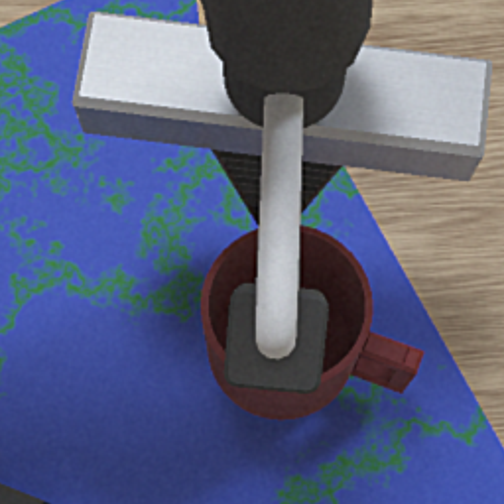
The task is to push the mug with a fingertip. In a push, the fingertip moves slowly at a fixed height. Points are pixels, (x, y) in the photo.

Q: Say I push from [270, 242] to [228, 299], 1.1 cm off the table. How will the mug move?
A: It slides, and turns counterclockwise by about 25° (seen from above).
